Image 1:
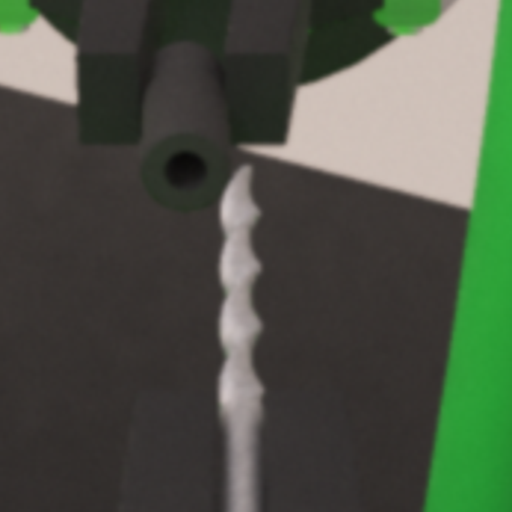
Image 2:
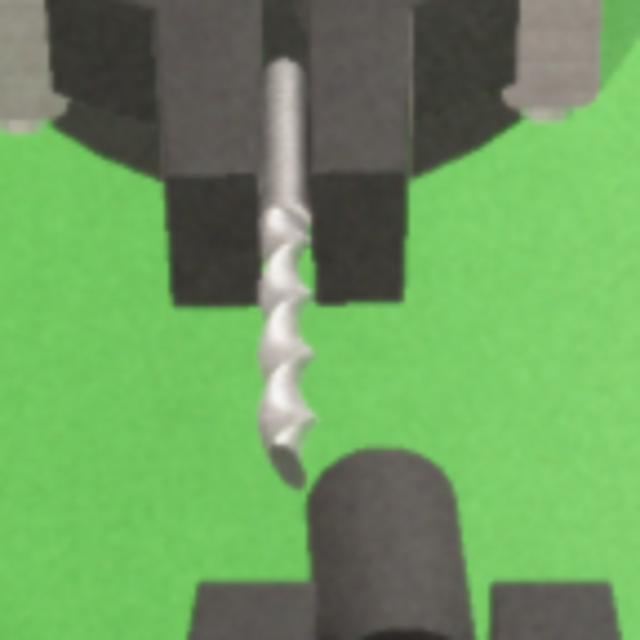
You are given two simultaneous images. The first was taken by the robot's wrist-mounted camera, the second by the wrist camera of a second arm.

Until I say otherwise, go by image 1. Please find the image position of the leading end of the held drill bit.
(240, 180)
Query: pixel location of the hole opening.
(185, 171)
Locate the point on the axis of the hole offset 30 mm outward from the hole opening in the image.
(188, 318)
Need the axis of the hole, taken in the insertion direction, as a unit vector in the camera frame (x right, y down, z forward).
[-0.01, -0.50, 0.86]
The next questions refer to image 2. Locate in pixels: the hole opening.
(380, 504)
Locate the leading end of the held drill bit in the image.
(288, 466)
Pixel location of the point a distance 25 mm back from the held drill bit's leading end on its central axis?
(286, 287)
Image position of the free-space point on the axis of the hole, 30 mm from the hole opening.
(351, 233)
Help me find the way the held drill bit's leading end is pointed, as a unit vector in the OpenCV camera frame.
[0.04, 0.51, -0.86]
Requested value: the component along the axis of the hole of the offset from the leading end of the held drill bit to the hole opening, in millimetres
3.5
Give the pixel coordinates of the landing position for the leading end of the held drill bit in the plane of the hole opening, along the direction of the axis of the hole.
(290, 502)
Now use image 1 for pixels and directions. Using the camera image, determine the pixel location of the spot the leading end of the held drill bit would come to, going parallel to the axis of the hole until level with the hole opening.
(239, 166)
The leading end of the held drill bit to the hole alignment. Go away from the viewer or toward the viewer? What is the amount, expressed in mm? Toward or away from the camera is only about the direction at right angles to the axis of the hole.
0.3 mm away
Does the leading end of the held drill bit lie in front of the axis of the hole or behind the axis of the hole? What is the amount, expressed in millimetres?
0.3 mm in front
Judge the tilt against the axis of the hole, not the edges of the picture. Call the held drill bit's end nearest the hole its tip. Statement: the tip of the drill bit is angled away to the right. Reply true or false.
true
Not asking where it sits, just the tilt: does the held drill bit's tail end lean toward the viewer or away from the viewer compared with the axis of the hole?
away
